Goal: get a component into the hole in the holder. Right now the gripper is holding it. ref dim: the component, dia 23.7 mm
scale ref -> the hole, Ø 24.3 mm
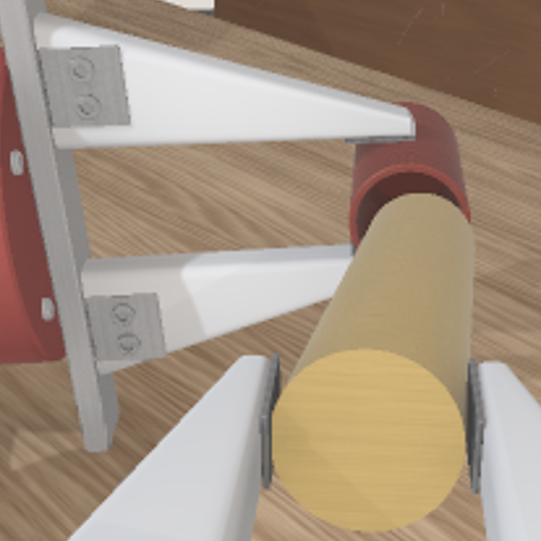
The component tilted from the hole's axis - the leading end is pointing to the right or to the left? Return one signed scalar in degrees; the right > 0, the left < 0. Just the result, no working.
4
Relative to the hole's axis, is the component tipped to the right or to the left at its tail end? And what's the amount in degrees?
4° left
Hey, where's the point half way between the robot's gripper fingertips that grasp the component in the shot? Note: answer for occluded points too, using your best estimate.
(374, 389)
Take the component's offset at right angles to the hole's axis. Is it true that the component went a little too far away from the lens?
Yes
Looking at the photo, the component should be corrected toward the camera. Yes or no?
Yes
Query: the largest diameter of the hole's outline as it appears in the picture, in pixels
108
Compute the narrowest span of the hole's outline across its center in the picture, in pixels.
101
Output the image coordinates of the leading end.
(420, 247)
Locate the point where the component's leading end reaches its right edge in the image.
(474, 245)
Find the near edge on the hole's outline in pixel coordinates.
(407, 171)
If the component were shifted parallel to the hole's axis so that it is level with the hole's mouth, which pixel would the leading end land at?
(419, 229)
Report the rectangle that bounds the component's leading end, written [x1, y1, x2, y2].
[366, 193, 474, 299]
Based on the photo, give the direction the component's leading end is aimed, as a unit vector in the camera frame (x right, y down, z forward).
[0.00, -0.32, 0.95]
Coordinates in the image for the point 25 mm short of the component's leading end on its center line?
(413, 273)
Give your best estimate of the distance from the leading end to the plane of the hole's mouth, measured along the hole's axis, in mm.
11.0
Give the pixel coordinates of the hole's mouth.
(410, 223)
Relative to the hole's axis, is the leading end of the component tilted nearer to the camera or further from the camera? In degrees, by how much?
10° further
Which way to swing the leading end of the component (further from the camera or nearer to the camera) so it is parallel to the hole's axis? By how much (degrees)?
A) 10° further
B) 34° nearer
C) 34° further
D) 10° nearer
D
